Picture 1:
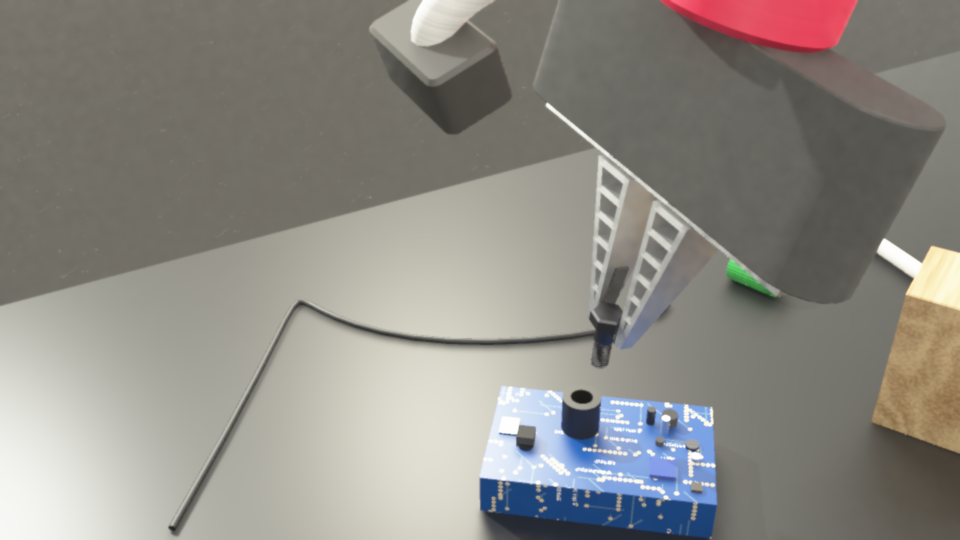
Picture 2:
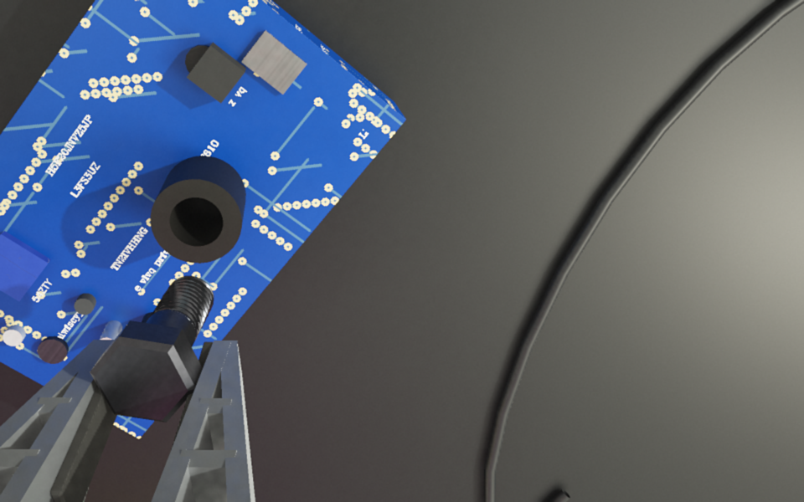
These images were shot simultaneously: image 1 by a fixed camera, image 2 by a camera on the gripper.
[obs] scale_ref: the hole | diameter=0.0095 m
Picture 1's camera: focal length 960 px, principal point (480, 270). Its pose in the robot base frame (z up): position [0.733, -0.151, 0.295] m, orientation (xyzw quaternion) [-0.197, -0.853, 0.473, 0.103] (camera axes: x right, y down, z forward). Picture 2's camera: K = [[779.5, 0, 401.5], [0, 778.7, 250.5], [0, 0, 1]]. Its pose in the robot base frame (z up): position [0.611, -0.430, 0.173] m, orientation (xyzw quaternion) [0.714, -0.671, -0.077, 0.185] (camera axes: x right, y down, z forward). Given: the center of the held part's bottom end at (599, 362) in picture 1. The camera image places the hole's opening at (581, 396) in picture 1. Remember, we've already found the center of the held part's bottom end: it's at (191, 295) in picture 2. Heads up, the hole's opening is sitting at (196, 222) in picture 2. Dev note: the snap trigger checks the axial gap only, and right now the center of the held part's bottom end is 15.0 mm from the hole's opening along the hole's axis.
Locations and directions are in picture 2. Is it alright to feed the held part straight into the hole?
No. Tilt the held part's back end 7 deg right and 3 deg closer to the camera, pivoting on its leading end. Move the held part 2.6 mm left and 7.4 mm closer to the camera. Then push it straight in.
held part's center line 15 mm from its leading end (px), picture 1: (604, 335)
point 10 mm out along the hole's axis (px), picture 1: (583, 378)
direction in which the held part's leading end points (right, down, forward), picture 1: [-0.06, 0.78, 0.62]
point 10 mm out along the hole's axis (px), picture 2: (190, 241)
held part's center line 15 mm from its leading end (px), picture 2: (167, 338)
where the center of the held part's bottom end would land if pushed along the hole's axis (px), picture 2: (200, 262)
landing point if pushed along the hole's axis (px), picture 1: (597, 390)
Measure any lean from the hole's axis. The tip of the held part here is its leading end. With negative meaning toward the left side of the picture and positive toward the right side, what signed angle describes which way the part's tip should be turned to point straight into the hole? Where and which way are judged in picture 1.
+5°
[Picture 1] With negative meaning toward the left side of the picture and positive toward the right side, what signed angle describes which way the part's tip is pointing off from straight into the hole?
-5°
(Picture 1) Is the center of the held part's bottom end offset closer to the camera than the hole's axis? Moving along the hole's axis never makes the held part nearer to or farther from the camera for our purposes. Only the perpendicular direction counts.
no
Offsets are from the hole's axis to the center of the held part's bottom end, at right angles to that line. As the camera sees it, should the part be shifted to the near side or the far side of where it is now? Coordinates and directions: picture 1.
the near side
